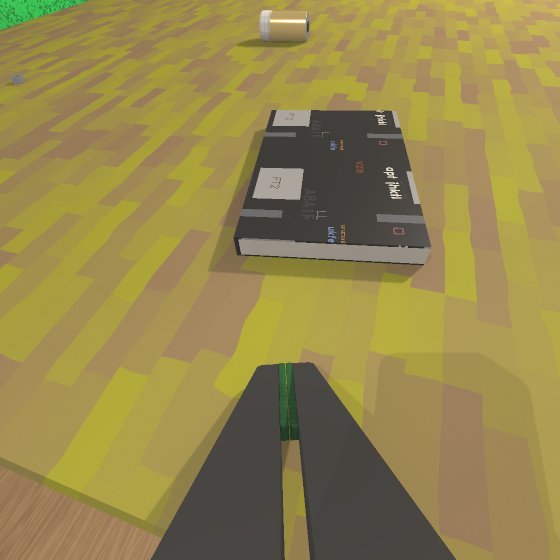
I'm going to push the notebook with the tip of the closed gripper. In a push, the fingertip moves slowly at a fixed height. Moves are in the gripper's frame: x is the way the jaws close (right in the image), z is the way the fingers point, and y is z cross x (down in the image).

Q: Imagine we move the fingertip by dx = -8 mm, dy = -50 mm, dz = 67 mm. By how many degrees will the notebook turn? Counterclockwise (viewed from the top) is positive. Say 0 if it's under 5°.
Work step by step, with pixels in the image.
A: The push goes from [285, 368] to [259, 212].
In the image, it goes mostly up.
The center of mass is at [330, 170].
The push's line passes left of the center of mass.
Pushing up, left of the center of mass, turns it clockwise.
Answer: -11
